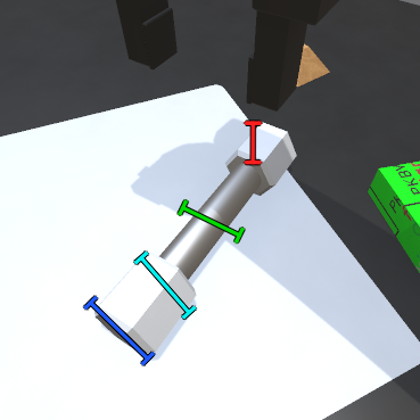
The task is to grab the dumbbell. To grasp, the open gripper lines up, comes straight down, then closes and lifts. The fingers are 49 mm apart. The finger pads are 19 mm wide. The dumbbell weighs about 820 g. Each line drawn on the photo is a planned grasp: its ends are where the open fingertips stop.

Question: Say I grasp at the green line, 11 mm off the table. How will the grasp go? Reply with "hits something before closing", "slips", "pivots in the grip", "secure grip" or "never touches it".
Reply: secure grip
